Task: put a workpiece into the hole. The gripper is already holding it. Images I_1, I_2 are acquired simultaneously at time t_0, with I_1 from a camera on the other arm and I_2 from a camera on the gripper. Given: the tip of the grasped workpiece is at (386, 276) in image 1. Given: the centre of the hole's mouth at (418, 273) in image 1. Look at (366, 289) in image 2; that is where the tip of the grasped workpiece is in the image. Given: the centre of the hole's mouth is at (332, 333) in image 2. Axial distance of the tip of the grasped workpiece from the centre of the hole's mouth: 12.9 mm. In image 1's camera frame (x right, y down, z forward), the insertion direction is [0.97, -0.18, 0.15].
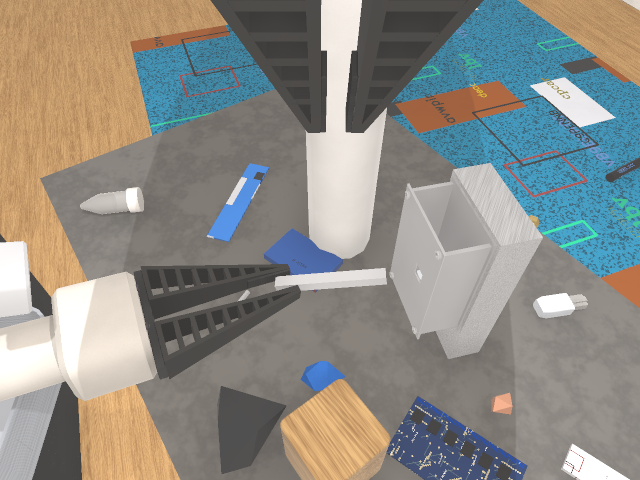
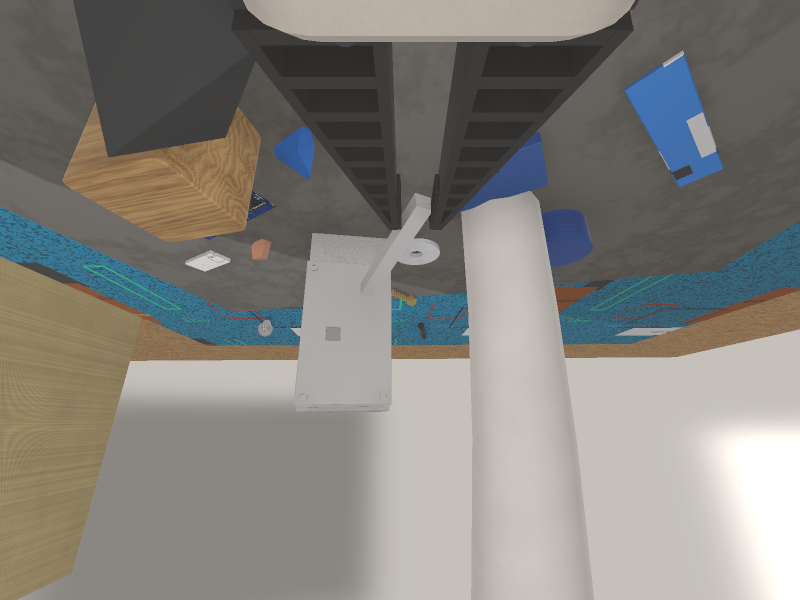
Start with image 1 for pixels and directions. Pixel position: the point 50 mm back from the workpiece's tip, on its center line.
(323, 280)
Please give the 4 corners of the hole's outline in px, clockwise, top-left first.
(416, 264), (421, 275), (419, 283), (414, 272)
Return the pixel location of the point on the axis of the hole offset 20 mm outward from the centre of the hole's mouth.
(391, 279)
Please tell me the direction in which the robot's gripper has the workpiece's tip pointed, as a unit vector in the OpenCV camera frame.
[0.98, -0.09, -0.16]
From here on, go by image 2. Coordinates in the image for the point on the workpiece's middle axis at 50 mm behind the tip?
(394, 247)
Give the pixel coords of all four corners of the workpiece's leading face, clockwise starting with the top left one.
(360, 283), (372, 285), (372, 296), (360, 294)
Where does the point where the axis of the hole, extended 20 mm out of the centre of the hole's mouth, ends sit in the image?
(332, 325)
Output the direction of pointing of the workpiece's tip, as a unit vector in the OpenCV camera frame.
[-0.42, 0.48, 0.77]
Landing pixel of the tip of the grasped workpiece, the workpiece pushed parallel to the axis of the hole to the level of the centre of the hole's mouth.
(365, 296)
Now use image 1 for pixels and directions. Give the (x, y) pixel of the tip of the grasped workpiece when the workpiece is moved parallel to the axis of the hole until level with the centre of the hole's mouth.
(401, 272)
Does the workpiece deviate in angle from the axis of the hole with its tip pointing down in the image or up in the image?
Down
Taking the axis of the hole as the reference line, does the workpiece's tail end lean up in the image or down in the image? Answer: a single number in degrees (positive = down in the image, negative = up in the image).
-7
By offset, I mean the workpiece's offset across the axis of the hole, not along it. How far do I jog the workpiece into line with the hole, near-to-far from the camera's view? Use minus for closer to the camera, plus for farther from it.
-37 mm
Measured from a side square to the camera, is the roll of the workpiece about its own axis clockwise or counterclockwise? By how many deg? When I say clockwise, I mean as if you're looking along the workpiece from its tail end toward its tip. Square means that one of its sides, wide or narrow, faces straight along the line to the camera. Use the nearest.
Hard to tell from this view: somewhere between 24° counterclockwise and 63° counterclockwise. A closer look or another angle would help.
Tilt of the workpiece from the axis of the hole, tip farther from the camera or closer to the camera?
Closer
